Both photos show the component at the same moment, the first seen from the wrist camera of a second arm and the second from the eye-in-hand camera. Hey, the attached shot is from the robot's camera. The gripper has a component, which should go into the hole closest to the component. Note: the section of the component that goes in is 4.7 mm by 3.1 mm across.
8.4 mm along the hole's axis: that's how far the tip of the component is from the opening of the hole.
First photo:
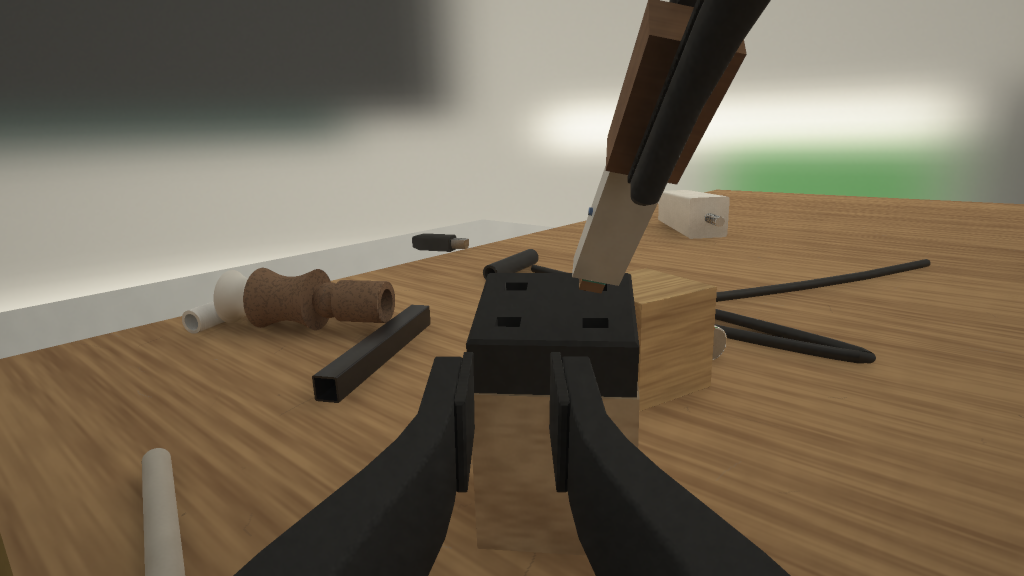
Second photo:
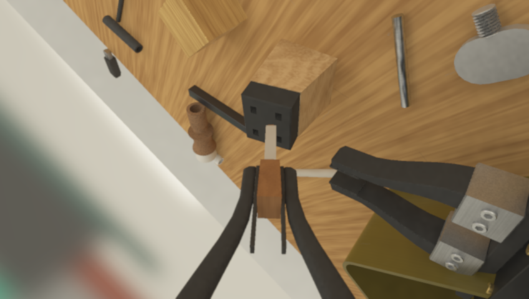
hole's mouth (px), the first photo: x=595, y=322
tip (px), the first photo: x=590, y=285
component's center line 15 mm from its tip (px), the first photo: x=609, y=237
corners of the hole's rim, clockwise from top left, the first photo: x=582, y=317, x=608, y=318, x=608, y=328, x=582, y=327
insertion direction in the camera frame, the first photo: [0.06, 0.87, 0.50]
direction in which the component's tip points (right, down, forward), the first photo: [-0.13, 0.58, 0.80]
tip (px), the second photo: x=270, y=128
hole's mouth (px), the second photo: x=278, y=116
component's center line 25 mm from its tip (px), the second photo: x=270, y=157
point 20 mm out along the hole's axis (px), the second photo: x=263, y=142
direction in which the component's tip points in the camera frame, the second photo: [0.03, -0.60, 0.80]
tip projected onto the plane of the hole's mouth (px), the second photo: x=276, y=118
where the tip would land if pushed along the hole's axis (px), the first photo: x=590, y=320
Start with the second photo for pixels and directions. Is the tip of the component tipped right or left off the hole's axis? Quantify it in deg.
15 degrees left
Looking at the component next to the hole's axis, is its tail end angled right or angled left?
right
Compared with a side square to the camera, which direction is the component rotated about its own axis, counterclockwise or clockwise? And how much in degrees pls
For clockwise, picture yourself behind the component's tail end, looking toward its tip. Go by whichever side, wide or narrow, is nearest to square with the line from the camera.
Can't tell exactly from this view: probably between 5 degrees clockwise and 36 degrees counterclockwise. I'd look again from closer, or from another side.
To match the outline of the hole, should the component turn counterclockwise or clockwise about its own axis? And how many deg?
0 degrees
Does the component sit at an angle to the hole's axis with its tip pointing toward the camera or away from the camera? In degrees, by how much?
22 degrees away
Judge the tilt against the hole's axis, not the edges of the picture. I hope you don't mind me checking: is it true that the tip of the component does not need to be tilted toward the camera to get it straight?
No
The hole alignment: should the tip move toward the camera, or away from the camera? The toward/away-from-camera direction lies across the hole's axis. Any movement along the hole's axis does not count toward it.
toward
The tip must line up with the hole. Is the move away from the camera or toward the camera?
toward
